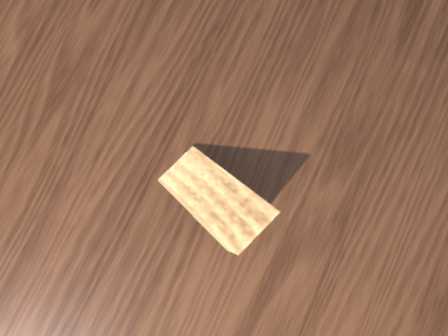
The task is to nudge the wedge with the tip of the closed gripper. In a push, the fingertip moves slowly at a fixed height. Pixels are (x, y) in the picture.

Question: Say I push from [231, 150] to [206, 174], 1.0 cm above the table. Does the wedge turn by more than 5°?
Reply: Yes.
